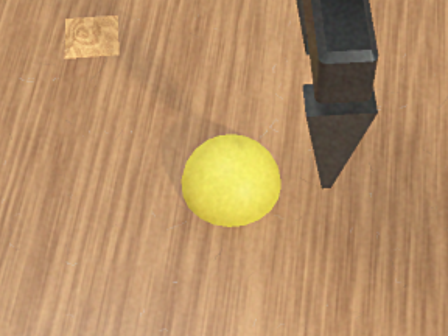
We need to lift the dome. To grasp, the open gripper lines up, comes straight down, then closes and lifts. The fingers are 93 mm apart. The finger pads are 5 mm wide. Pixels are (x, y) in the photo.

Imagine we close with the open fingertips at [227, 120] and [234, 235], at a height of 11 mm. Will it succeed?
Yes.
